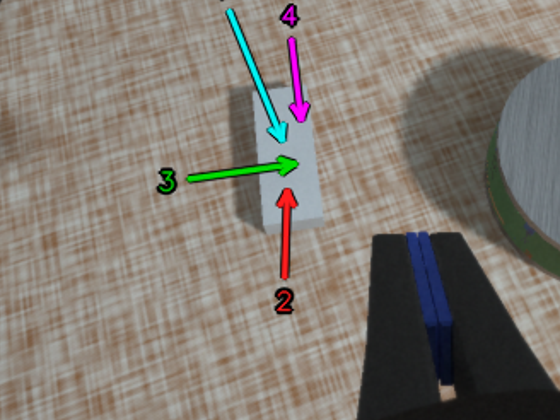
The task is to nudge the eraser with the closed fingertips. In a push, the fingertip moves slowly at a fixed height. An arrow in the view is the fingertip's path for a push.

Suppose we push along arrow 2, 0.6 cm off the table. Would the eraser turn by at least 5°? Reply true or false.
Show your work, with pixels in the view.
The push goes from [284, 276] to [287, 191].
In the view, it goes mostly up.
The center of mass is at [287, 156].
The push's line passes through the center of mass.
Pushing up, through the center of mass, slides it with almost no turn.
Answer: false
